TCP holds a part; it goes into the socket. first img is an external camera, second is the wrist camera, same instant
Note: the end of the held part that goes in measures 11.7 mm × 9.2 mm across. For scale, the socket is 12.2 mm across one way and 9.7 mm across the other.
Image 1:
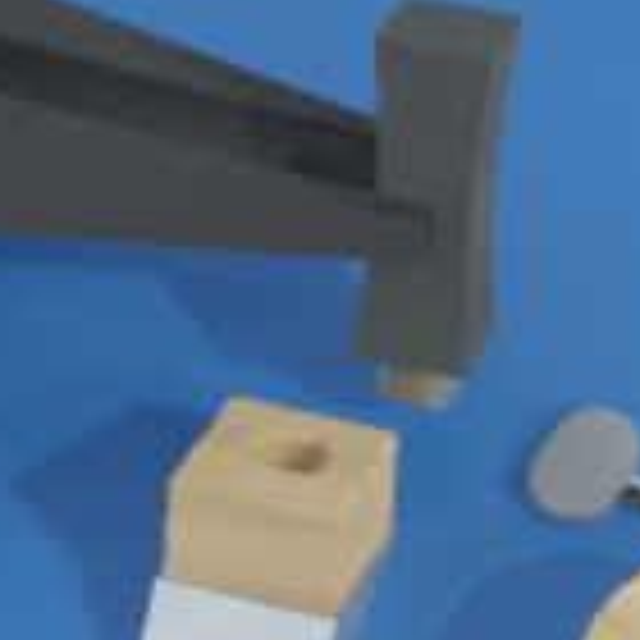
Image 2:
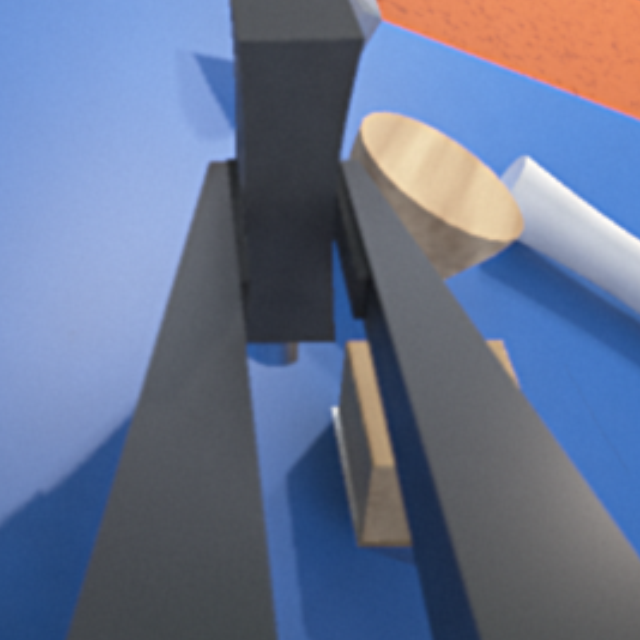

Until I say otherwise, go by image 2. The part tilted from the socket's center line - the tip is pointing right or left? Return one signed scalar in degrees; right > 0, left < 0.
0
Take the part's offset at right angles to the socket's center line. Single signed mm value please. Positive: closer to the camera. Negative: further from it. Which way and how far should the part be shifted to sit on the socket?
6.1
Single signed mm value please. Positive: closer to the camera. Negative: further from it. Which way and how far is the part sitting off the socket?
-6.1
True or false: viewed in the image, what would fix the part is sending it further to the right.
True
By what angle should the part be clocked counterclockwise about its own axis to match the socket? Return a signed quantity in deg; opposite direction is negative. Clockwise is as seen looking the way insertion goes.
-1
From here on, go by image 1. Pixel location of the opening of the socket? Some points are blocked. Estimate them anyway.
(285, 454)
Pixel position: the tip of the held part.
(419, 393)
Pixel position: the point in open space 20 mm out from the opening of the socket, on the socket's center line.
(293, 337)
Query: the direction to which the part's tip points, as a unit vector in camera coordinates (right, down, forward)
[-0.11, 0.90, 0.43]
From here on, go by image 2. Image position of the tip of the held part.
(273, 343)
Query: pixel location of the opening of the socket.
(441, 398)
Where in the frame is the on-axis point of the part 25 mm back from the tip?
(280, 224)
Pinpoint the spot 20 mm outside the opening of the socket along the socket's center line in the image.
(458, 302)
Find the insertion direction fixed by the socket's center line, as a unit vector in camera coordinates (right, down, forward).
[0.02, 0.86, 0.51]
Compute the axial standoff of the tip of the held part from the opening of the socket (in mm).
0.2 mm
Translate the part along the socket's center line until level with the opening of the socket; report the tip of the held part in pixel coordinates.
(273, 343)
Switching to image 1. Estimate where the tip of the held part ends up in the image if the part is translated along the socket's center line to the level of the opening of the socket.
(419, 393)
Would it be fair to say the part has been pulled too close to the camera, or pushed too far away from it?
pushed
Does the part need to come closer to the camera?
Yes.
